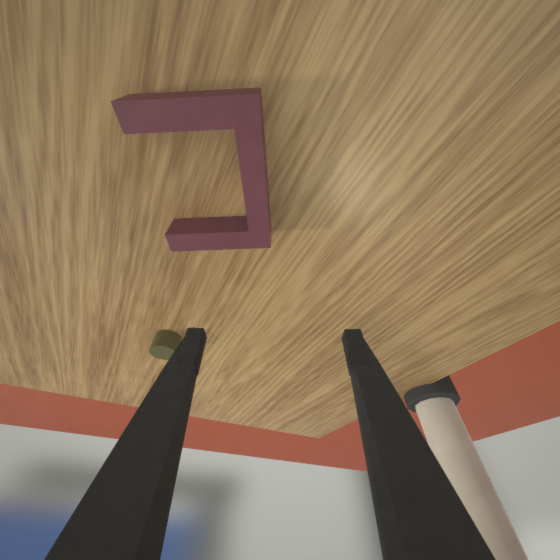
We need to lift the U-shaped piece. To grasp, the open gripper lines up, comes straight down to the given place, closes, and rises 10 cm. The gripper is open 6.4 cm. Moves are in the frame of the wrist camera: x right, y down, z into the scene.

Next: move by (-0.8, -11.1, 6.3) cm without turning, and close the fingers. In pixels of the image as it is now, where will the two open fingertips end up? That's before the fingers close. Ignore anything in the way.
(219, 158) and (310, 160)

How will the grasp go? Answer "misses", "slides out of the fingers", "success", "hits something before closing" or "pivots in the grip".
success
